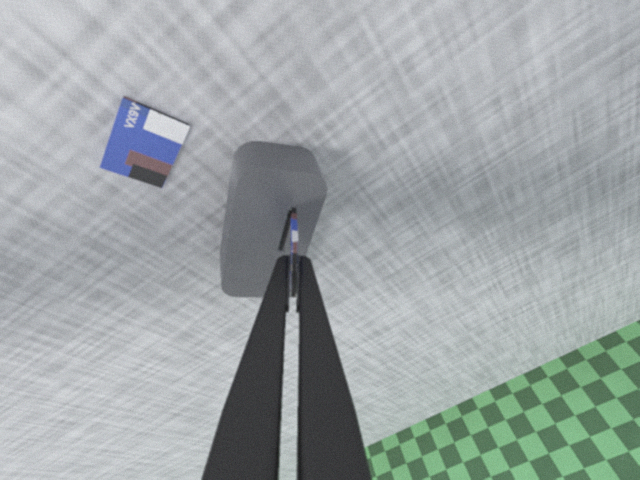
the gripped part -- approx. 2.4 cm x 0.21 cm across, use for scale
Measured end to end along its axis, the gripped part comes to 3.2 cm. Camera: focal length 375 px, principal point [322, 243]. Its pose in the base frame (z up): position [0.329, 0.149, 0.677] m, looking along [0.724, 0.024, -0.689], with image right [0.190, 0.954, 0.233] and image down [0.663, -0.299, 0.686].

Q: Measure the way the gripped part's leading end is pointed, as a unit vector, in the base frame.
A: [0.33, 0.08, -0.94]
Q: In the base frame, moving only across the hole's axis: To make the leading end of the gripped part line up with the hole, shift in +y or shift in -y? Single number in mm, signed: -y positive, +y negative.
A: 3.1
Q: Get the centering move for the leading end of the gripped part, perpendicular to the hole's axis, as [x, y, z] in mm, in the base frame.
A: [2.8, -3.1, 0.0]
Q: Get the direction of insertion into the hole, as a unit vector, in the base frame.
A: [0.00, 0.00, -1.00]
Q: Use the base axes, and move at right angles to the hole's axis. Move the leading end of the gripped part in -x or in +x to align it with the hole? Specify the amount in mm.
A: +x, 2.8 mm
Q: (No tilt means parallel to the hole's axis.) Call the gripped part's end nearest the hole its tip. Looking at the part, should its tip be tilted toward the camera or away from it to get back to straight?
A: toward
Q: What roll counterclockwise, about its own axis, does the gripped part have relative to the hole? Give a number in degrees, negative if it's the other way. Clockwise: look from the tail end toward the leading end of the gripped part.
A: 10
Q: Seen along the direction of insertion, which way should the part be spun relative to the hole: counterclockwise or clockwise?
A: It should be spun clockwise.
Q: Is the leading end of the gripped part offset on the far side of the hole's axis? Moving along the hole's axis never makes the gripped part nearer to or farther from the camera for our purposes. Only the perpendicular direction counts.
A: No
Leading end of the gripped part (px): [293, 232]
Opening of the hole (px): [286, 231]
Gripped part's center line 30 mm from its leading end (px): [294, 267]
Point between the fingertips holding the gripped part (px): [294, 258]
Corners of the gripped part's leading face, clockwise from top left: [291, 207], [296, 207], [294, 256], [290, 256]
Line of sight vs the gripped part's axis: 25 deg
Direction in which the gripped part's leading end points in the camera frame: [-0.08, -0.45, 0.89]
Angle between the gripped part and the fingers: 18 deg
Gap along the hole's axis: 4.9 mm
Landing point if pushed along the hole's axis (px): [291, 225]
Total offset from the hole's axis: 4.2 mm
